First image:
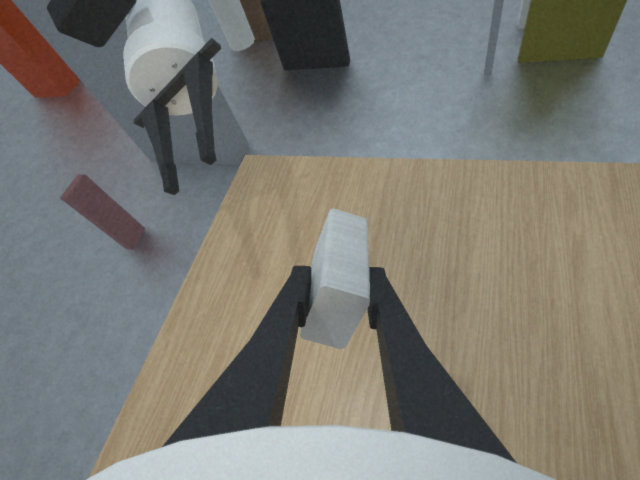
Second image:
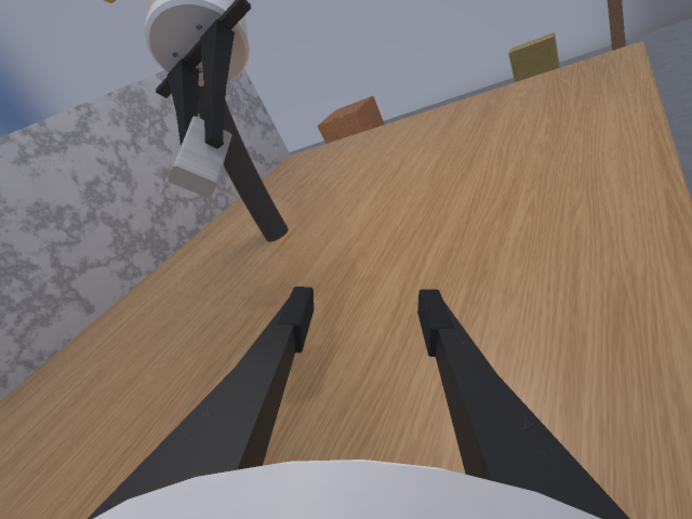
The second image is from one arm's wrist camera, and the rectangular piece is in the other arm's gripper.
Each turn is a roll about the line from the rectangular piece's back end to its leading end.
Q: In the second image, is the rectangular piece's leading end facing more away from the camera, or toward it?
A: Toward
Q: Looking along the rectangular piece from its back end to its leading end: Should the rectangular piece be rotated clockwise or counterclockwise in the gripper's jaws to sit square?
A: Counterclockwise
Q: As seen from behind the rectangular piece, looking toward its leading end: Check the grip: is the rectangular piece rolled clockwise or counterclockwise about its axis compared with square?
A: Clockwise
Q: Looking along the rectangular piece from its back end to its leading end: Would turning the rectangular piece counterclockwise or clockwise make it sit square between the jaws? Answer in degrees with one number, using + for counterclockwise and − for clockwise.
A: 18
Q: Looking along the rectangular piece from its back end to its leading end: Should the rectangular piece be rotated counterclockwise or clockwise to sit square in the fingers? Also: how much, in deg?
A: Counterclockwise, 18 deg
